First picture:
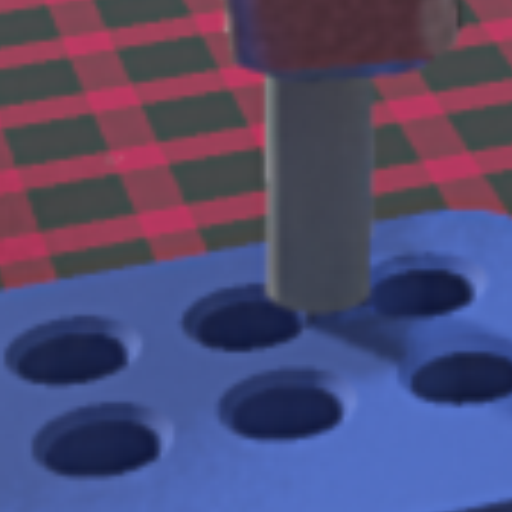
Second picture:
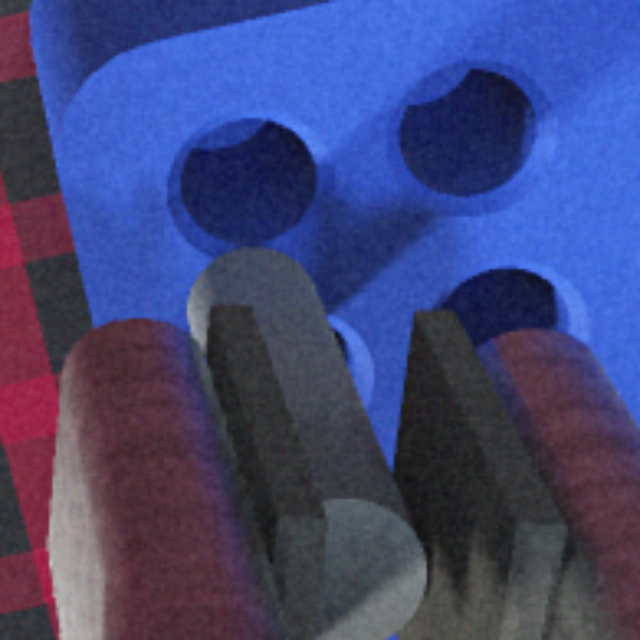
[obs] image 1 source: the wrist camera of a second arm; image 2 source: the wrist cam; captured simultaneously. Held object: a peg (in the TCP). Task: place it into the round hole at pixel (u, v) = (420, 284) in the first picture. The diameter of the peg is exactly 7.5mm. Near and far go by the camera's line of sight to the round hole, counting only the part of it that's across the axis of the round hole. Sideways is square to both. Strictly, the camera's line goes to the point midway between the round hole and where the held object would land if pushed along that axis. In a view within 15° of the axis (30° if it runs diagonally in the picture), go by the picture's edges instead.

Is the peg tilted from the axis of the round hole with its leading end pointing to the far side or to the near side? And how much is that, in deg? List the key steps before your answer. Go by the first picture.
If it were straight, the peg would be seen about 61° from end-on
It's seen about 63° from end-on
Its tail end leans 63 - 61 = 2° to the far side, so its leading end points to the near side
So: 2° to the near side
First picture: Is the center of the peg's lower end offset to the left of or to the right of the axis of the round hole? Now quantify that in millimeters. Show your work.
Leading end at (319, 288), round hole at (420, 284)
Gap along the axis ≈ 0.5 mm
Pushed straight in, it lands at (319, 294)
Its miss has a component of 101.4 px left
Scale that way ≈ 13.82 px/mm
Offset = 101.4 / 13.82 = 7.3 mm
So: 7.3 mm left
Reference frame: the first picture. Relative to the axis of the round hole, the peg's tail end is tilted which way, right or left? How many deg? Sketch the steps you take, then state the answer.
Leading end at (319, 288)
10 mm back along its center line: (319, 163)
If it were straight, that would be at (307, 166)
The difference has a component of 11.3 px right
At about 14.09 px/mm, that's 11.3 / 14.09 = 0.8 mm
Its tail end leans asin(0.8 / 10) = 5° that way, so its leading end points left
So: 5° right
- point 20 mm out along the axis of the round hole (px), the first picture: (401, 36)
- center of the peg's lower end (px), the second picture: (252, 308)
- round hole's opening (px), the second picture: (251, 188)
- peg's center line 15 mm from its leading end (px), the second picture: (292, 426)
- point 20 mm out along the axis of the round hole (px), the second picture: (319, 363)
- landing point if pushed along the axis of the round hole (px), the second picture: (251, 304)
